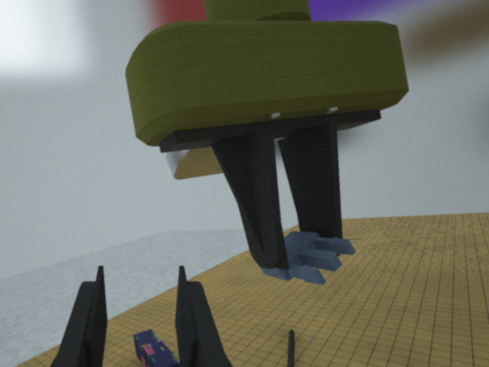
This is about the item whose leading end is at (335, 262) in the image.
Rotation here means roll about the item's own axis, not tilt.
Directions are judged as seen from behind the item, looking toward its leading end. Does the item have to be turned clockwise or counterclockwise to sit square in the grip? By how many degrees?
counterclockwise, 26°

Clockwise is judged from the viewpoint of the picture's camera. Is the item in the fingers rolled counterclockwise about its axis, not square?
yes

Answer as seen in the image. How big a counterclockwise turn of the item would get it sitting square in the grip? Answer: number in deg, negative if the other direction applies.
-26
